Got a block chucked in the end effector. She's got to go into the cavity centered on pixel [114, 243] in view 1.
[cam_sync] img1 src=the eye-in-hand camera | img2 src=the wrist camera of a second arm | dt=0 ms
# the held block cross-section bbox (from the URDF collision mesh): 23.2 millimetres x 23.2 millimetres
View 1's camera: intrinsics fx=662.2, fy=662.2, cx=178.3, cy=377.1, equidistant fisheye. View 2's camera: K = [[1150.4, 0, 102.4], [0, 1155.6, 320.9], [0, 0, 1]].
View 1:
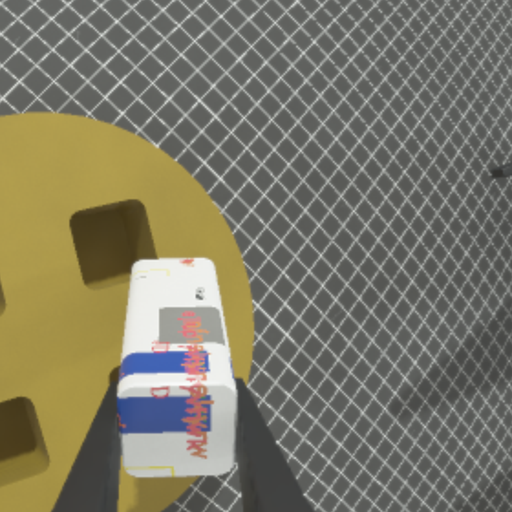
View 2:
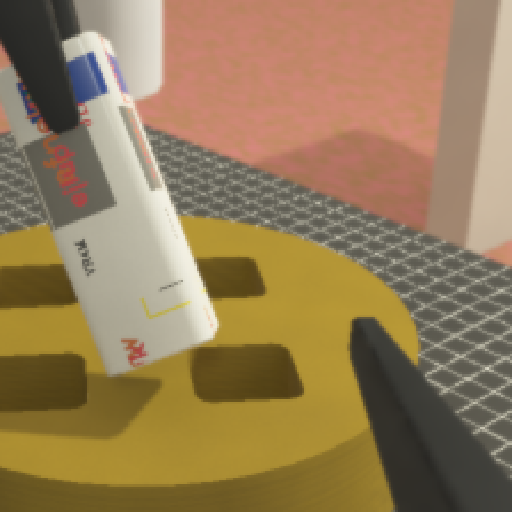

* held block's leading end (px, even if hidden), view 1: [174, 296]
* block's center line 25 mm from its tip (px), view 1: [175, 337]
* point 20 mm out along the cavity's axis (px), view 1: [135, 237]
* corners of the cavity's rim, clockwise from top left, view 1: [66, 213], [142, 196], [161, 273], [86, 293]
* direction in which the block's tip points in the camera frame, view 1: [-0.02, -0.52, 0.85]
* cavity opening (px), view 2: [243, 371]
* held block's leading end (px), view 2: [165, 351]
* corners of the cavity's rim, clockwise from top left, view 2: [184, 347], [286, 342], [307, 398], [196, 403]
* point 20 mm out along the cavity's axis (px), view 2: [247, 291]
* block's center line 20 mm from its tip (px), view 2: [130, 262]
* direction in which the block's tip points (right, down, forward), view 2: [0.37, 0.93, 0.05]
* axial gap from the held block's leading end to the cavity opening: 11.8 mm
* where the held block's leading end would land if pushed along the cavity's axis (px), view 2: [165, 399]
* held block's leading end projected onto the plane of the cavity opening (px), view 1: [159, 296]
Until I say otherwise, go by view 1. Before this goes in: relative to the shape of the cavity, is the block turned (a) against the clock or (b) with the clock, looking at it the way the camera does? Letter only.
b
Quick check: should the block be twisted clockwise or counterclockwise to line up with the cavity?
counterclockwise
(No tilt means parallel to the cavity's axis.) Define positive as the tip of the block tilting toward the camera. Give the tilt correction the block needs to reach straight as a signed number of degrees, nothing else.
23.9
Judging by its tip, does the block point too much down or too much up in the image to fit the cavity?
up
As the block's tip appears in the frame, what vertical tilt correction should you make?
Tip tilted down
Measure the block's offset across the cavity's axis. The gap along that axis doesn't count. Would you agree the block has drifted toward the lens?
No
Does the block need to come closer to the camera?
Yes.
